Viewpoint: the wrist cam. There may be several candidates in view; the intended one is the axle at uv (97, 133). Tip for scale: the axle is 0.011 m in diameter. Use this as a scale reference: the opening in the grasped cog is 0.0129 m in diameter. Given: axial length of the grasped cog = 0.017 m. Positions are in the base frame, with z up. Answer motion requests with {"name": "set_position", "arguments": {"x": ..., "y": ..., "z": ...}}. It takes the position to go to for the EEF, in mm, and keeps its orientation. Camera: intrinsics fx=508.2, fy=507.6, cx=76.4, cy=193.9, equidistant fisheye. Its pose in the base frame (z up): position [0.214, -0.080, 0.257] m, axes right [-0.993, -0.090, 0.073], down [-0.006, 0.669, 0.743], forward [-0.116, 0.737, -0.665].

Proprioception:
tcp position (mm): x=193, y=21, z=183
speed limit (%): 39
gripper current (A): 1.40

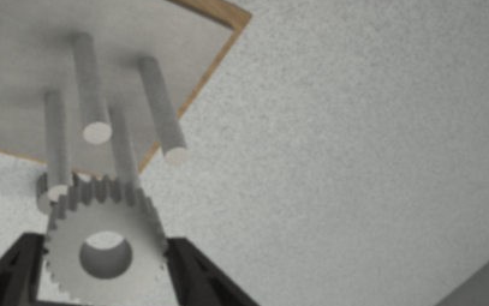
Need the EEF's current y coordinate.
21
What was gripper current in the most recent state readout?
1.40 A
